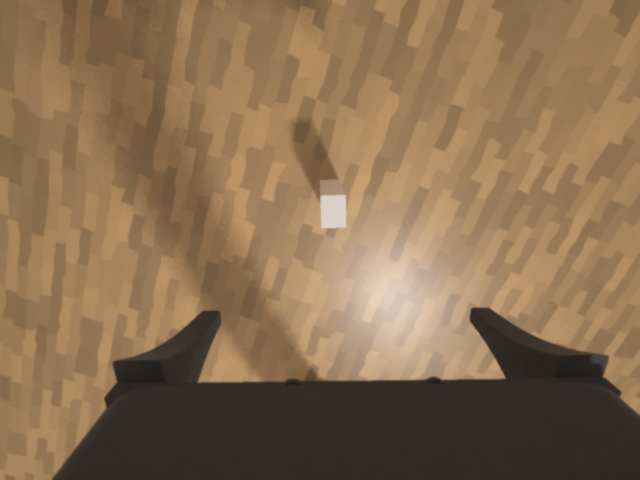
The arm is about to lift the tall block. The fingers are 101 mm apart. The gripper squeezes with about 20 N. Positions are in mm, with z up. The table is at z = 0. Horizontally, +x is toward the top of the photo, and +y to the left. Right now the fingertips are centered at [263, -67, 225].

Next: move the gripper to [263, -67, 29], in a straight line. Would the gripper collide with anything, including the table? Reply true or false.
true

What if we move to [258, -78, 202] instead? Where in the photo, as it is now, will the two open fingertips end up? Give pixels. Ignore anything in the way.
[259, 300] and [472, 298]

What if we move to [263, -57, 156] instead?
[237, 256] and [405, 254]
